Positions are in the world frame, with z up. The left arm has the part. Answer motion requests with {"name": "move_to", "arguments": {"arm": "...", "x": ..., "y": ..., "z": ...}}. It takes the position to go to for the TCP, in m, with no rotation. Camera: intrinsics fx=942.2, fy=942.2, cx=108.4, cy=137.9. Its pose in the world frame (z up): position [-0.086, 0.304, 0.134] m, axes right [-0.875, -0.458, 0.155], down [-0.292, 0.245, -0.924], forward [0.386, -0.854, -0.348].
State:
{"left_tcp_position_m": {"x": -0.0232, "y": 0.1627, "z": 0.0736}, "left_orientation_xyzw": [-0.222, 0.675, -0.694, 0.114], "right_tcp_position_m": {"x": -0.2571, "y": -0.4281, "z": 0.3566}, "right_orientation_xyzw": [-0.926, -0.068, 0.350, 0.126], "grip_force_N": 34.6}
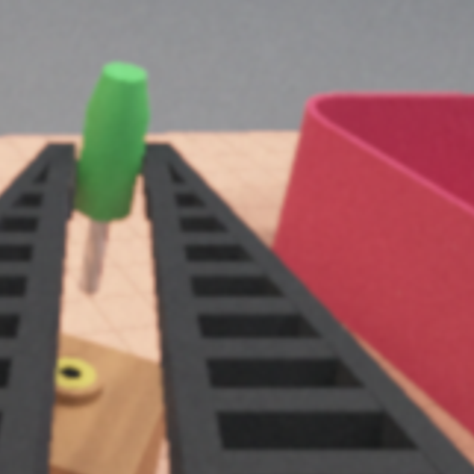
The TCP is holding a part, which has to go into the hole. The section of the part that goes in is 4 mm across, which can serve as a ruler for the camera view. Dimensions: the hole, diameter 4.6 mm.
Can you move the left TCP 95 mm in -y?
{"name": "move_to", "arguments": {"arm": "left", "x": -0.0232, "y": 0.0677, "z": 0.0736}}
